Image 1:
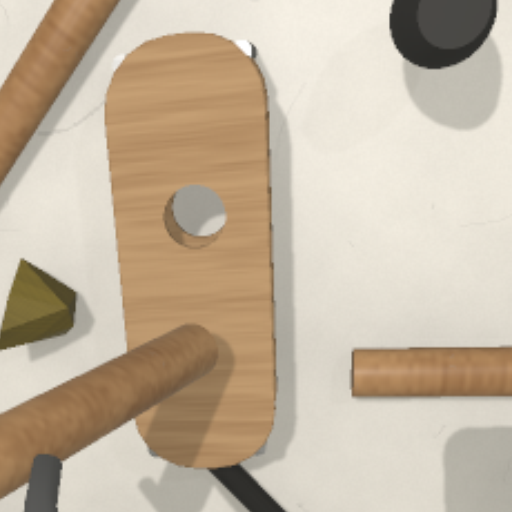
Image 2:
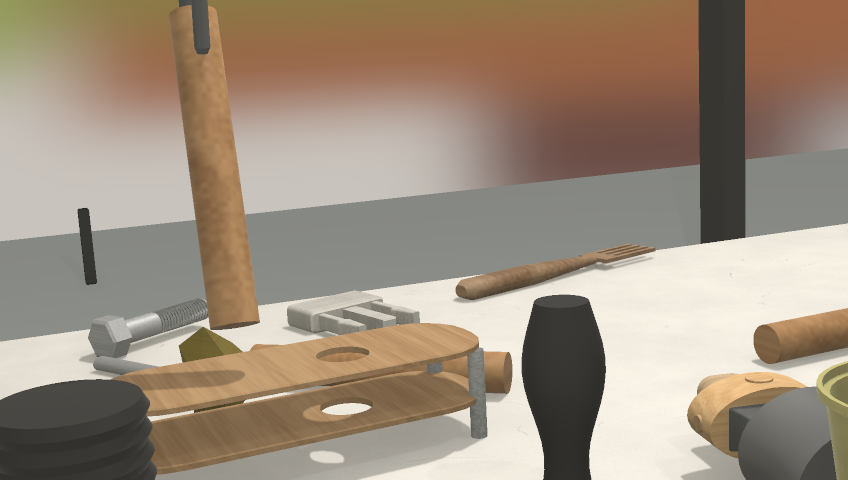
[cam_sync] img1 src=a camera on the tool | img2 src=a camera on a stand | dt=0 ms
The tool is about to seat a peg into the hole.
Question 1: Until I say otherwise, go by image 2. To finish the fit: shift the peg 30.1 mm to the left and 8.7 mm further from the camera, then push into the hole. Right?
No. That move goes the wrong way. Swing the peg's rear end 4° to the right and 20° nearer to the camera, pivoting on its leading end. Shift the peg 30.1 mm to the right and 8.7 mm further from the camera. Then slide it straight in.
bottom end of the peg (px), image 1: (193, 350)
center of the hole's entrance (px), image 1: (194, 217)
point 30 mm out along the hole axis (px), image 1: (180, 237)
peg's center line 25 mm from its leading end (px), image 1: (145, 376)
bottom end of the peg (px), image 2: (235, 325)
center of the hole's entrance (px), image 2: (342, 354)
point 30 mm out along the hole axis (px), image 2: (335, 254)
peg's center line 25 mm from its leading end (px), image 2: (223, 239)
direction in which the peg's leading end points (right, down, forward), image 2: [0.16, 0.97, -0.15]
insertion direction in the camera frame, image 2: [0.05, 0.98, 0.18]
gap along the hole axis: 13.7 mm
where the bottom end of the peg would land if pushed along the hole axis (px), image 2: (239, 372)
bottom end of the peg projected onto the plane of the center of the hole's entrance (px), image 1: (198, 335)
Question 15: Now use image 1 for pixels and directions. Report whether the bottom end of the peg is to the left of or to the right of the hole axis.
right
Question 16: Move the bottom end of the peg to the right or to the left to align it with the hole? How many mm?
2.3 mm left
